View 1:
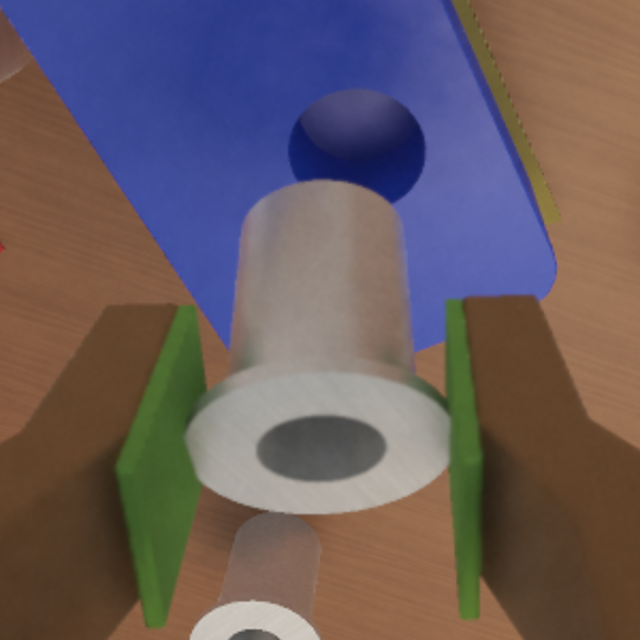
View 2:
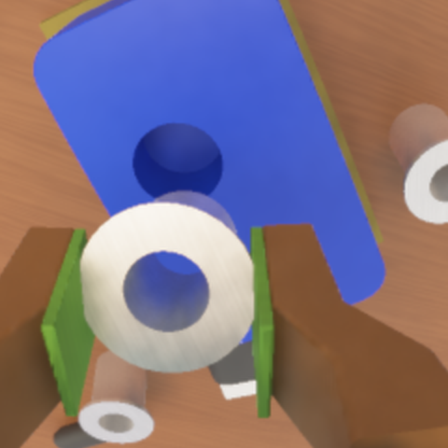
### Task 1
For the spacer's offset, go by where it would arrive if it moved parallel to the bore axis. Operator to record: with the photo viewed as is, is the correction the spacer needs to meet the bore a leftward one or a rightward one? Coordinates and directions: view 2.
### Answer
Leftward
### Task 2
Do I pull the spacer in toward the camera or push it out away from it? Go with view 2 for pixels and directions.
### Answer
Pull it in toward the camera, 2 mm.
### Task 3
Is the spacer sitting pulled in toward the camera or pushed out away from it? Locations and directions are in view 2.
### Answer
Pushed out away from the camera, 2 mm.
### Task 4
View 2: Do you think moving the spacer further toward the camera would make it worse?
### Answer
No
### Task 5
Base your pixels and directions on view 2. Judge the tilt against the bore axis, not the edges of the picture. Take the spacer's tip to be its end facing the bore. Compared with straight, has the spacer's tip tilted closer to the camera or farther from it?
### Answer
Farther from the camera.
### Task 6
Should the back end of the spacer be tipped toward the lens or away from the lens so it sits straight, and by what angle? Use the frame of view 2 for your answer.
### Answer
Away from the lens, 16°
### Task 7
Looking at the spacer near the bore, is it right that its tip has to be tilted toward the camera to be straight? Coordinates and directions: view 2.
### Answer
Yes
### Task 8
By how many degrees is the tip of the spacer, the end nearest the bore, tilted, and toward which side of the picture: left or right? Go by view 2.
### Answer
5° to the right
